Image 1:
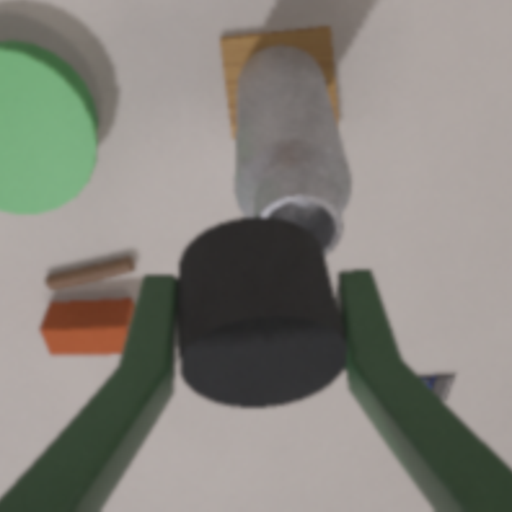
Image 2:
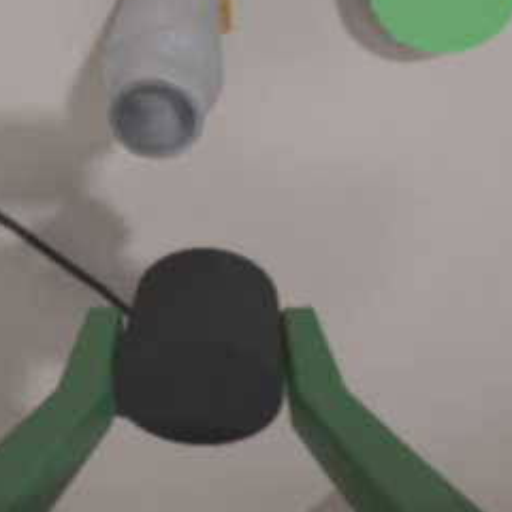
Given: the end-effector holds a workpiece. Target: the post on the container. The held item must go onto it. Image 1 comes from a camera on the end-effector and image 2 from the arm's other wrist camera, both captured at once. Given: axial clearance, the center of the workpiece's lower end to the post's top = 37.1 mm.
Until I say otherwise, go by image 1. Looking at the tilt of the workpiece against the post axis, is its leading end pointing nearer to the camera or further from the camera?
Nearer
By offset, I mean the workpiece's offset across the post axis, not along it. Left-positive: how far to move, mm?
-10 mm
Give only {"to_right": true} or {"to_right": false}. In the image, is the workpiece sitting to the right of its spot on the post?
{"to_right": false}
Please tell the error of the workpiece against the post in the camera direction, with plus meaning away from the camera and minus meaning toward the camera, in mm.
-18 mm
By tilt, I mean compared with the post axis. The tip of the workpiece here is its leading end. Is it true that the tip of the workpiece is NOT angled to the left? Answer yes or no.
no
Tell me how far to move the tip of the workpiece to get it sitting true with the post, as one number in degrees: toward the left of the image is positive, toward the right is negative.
-4°
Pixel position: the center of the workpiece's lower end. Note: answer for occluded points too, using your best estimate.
(252, 267)
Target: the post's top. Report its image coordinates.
(299, 230)
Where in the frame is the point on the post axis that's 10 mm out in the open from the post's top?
(301, 254)
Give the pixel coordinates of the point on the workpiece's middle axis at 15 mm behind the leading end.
(259, 329)
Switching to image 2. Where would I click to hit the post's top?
(155, 120)
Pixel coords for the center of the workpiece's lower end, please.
(206, 304)
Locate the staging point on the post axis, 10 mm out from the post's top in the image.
(152, 146)
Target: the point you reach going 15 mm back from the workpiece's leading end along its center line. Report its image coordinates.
(200, 361)
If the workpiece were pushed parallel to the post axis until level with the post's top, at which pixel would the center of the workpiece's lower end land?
(205, 183)
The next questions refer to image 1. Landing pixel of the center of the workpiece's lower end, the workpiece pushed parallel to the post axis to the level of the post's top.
(250, 171)
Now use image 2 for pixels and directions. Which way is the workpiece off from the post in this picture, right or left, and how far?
Right, 12 mm
